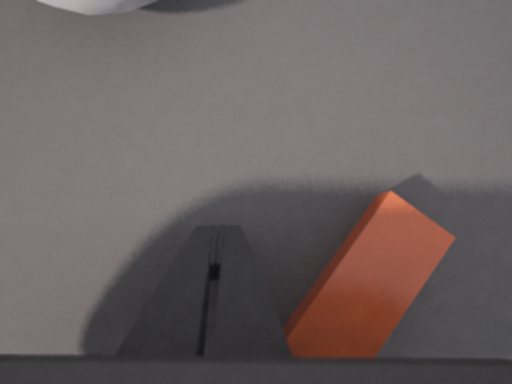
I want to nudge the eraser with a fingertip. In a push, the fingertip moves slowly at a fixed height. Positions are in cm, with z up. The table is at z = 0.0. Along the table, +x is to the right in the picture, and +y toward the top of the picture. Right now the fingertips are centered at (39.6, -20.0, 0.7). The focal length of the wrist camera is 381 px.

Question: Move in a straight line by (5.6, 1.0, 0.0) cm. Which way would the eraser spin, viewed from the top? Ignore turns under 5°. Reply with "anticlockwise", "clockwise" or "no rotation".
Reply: clockwise

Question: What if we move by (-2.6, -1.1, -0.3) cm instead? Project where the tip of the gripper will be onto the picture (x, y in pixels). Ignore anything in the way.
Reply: (134, 269)

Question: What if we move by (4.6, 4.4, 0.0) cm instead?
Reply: (365, 92)

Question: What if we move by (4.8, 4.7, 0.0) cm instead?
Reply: (372, 85)
